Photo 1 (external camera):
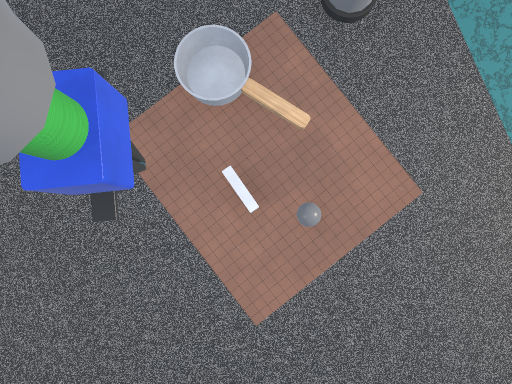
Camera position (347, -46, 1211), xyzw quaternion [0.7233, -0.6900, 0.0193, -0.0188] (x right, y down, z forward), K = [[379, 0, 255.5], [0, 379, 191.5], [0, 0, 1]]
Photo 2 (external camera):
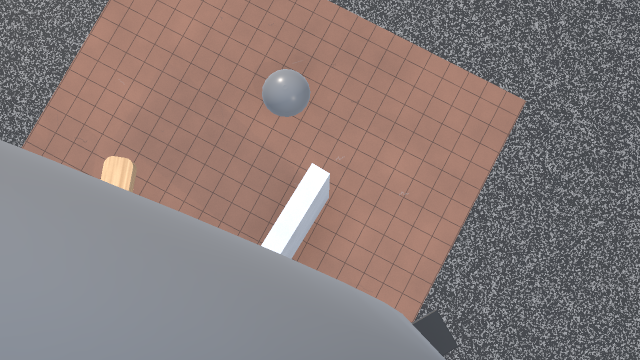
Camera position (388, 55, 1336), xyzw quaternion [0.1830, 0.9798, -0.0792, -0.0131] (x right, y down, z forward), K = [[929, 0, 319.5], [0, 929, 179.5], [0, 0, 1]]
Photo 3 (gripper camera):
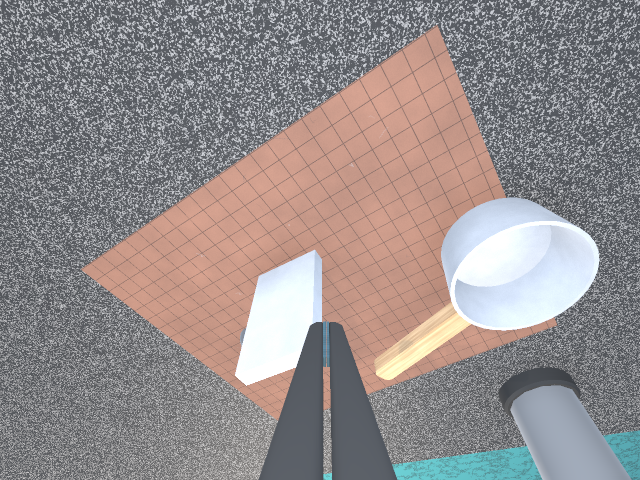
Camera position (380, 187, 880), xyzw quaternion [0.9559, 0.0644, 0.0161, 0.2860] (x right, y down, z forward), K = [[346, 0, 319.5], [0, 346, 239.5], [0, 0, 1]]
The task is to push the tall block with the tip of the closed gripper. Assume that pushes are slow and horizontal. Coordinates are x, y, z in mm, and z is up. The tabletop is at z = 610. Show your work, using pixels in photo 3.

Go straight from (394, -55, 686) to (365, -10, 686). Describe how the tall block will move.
Center of mass: (284, 309)
Path: (300, 351) to (269, 310)
The push is 76 mm up, and the edge of the base is 8 mm past the center of mass.
Tipping takes table friction over about 0.1, and most tables have more.
Answer: It starts to tip over.
